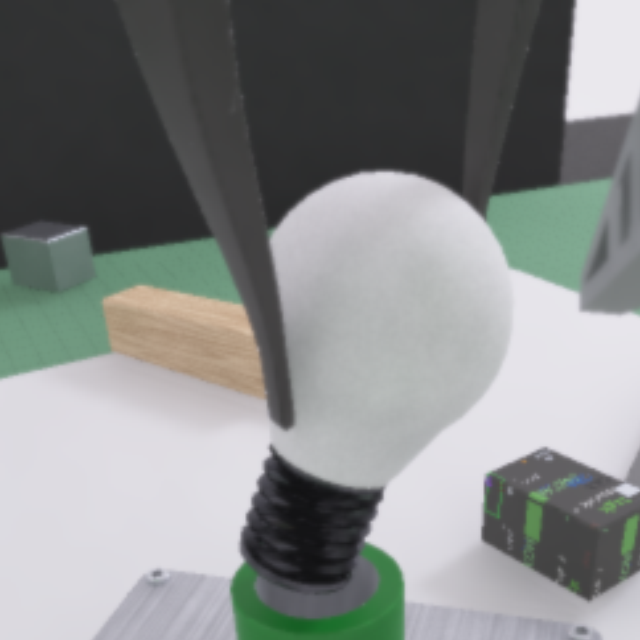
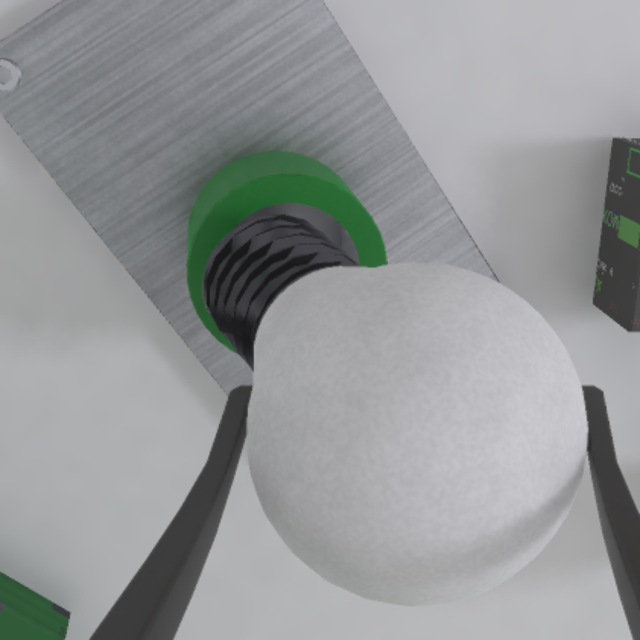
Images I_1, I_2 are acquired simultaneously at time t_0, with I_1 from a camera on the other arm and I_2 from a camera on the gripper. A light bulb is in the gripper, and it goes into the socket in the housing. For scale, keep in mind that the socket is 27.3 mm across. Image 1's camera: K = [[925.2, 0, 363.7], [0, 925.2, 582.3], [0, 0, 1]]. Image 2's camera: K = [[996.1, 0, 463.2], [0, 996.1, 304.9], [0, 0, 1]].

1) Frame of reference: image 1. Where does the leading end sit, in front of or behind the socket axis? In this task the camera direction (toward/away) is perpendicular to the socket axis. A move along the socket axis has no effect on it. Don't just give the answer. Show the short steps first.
Image 1: leading end at (294, 562), socket at (317, 580)
Image 2: leading end at (266, 276), socket at (289, 272)
Let g be the gap along the axis, d the offset away from image 1's camera, and s the offset to the right in image 1
s ≈ -4.6 mm
In image 1 it looks 4.2 mm out along the axis: 0.82 g + 0.58 d + 0.01 s = 4.2
In image 2 it looks -4.2 mm across the axis (right is positive): 0.81 d + 0.59 s = -4.2
Solving: g = 6.5 mm, d = -1.8 mm
Final answer: in front
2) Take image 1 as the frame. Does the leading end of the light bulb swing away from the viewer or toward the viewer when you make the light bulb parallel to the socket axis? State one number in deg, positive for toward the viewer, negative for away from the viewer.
-3
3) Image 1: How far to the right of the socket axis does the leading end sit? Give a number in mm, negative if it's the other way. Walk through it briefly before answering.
Leading end at (294, 562), socket at (317, 580)
Gap along the axis ≈ 6.5 mm
Pushed straight in, it lands at (296, 587)
Its miss has a component of 21.2 px to the left
Scale that way ≈ 4.56 px/mm
Offset = 21.2 / 4.56 = 4.6 mm
Final answer: -4.6
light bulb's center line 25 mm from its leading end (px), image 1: (330, 459)
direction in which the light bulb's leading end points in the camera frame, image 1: [-0.33, 0.82, 0.47]
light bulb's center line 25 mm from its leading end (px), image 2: (325, 335)
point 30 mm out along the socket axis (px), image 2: (305, 319)
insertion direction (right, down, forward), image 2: [-0.25, -0.29, 0.92]
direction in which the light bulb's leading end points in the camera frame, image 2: [-0.54, -0.42, 0.73]
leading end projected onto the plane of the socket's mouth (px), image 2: (264, 267)
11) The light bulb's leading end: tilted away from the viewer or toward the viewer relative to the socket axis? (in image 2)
toward
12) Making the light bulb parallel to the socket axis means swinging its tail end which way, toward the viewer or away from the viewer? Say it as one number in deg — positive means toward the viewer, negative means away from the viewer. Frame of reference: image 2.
+15
